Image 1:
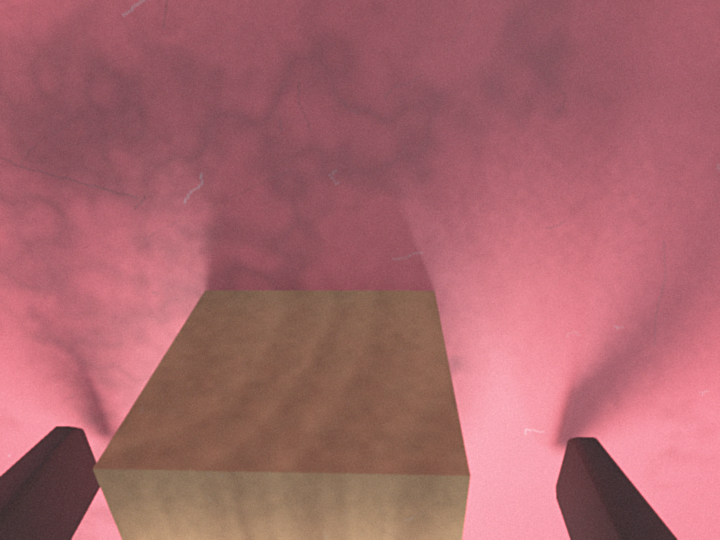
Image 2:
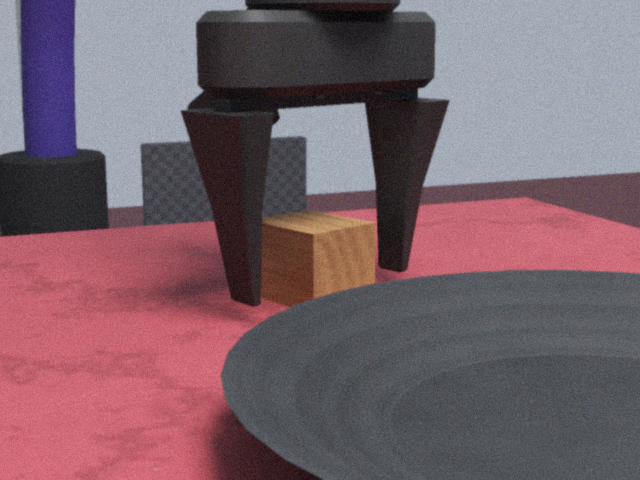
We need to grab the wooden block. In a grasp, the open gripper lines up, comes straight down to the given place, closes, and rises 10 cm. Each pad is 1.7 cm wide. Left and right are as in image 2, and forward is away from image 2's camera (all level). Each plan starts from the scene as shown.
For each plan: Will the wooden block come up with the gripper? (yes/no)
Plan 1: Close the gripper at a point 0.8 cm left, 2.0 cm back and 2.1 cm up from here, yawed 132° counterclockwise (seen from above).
no
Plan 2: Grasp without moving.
yes
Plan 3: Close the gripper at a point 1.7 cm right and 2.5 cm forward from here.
no
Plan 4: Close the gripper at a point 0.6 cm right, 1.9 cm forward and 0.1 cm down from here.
yes
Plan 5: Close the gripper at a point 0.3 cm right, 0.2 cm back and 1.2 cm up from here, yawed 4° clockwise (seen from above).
yes
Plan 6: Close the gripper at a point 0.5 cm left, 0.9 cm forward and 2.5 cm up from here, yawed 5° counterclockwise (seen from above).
yes
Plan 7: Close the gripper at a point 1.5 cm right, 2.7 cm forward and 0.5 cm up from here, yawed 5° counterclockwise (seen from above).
no
